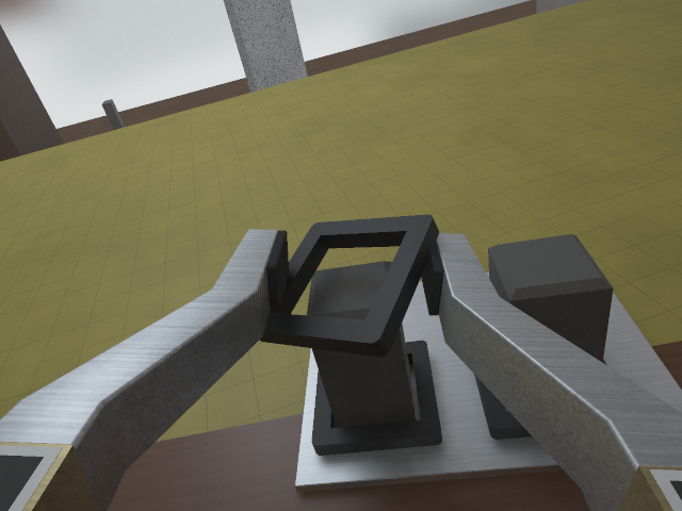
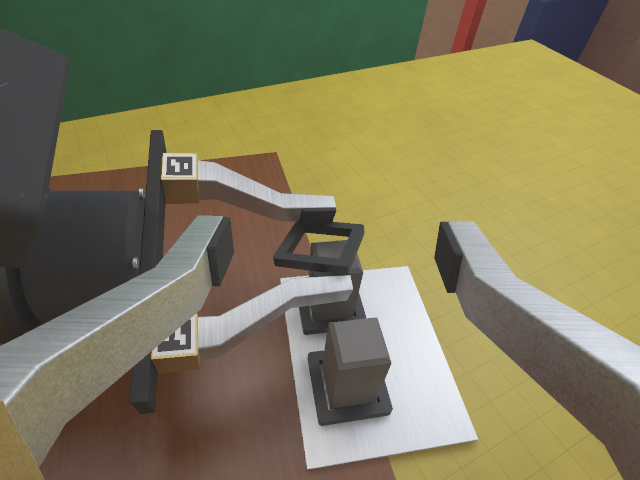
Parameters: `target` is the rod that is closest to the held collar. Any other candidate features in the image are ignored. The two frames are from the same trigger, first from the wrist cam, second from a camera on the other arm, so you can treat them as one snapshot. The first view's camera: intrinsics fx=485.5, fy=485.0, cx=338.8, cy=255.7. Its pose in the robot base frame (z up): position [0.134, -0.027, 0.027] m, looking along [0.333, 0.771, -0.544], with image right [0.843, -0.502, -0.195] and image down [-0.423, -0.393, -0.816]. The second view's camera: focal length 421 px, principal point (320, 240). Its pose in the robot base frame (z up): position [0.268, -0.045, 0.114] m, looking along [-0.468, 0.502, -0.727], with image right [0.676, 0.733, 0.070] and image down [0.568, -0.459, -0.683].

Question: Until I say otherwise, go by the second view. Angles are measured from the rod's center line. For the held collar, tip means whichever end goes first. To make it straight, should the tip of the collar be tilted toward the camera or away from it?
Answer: The tip should be tilted 13° away from the camera.

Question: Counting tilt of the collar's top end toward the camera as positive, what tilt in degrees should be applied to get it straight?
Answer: 13°

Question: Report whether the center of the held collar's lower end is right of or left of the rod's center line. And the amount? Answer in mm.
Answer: left, 8.4 mm

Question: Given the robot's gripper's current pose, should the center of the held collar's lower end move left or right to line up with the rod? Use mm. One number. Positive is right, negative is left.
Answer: 8.4

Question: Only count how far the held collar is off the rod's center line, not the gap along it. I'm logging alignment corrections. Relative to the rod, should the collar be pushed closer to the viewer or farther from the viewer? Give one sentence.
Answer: It should be pushed farther from the viewer.

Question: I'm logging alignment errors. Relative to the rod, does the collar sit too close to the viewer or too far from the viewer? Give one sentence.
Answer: It sits too close to the viewer.

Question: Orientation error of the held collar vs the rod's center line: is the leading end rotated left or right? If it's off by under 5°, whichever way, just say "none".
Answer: right

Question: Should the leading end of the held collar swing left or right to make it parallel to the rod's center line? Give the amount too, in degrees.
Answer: left, 10°

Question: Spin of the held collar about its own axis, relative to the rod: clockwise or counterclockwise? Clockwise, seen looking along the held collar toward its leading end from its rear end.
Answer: clockwise

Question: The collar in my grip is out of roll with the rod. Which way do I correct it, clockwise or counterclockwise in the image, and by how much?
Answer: Counterclockwise, by 27°.

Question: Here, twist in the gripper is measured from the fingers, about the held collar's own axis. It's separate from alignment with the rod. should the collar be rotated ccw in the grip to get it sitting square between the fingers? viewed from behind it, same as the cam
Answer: yes
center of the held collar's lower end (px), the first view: (348, 286)
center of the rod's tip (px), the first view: (349, 286)
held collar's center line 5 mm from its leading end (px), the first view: (339, 272)
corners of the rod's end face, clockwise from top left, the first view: (316, 270), (384, 260), (387, 305), (311, 315)
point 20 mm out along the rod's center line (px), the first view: (334, 222)
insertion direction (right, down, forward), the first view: [0.20, 0.82, 0.54]
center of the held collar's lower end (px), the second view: (321, 248)
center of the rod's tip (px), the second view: (336, 254)
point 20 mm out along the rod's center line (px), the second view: (341, 227)
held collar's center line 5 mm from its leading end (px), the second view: (320, 240)
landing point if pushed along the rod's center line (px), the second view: (320, 258)
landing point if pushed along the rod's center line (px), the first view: (354, 308)

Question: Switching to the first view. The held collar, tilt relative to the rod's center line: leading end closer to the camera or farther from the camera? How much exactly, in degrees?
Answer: farther, 4°

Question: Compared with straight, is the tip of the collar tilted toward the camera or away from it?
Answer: The tip is tilted 4° away from the camera.
